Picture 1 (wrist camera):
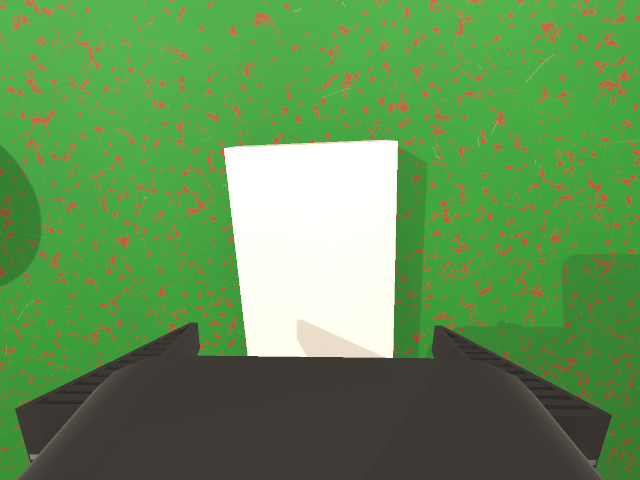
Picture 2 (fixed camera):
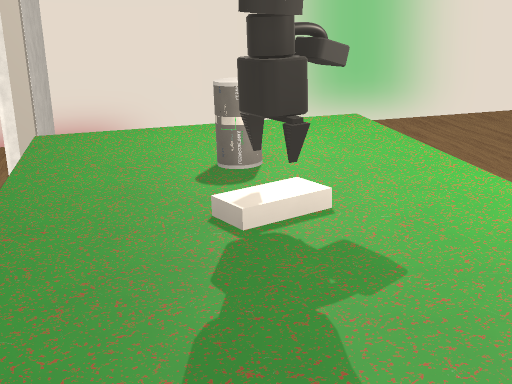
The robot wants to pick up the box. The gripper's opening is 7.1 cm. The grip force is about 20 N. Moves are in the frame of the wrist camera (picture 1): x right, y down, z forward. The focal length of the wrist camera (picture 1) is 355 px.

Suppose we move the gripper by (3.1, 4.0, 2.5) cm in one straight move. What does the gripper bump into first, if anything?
Nothing
